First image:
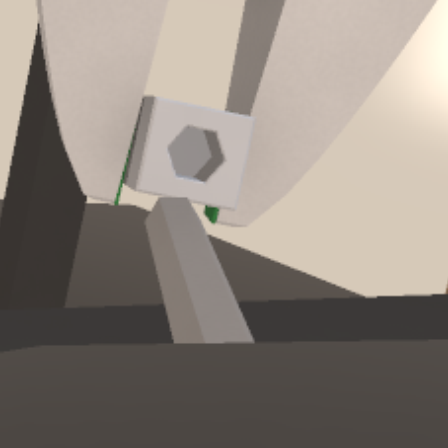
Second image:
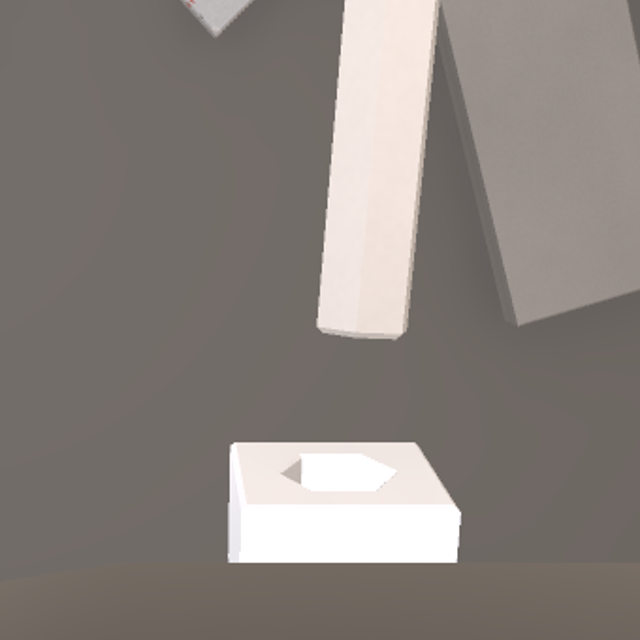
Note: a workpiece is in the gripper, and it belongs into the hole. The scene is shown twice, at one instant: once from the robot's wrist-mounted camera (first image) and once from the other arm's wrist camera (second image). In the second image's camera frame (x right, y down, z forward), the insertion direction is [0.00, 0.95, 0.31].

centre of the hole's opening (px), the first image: (196, 154)
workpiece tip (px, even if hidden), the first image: (172, 220)
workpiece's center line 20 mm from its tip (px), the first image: (186, 259)
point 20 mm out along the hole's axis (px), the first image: (226, 164)
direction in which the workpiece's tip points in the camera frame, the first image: [-0.03, -0.23, 0.97]
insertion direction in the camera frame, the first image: [-0.12, -0.11, 0.99]
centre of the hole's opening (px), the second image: (336, 471)
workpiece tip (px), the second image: (361, 334)
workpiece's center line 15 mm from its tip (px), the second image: (379, 139)
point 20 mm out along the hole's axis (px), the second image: (350, 195)
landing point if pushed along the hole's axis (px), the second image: (356, 431)
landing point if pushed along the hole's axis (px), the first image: (162, 213)

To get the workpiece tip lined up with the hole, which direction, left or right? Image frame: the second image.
left

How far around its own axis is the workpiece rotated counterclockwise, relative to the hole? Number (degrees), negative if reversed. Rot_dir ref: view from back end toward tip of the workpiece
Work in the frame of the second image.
13

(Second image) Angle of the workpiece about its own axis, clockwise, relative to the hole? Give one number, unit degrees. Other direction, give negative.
-13

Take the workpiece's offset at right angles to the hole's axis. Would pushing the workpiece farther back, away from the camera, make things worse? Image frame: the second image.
Yes

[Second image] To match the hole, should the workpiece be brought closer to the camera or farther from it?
Closer

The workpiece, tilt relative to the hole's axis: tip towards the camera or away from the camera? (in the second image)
towards

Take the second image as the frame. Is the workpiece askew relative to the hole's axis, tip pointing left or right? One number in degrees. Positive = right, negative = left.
-2

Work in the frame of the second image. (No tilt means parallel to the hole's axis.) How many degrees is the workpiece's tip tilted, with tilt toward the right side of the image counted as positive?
-2°

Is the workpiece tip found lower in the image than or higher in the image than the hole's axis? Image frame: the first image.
lower

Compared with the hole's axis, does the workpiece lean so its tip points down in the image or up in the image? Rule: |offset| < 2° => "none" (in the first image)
up
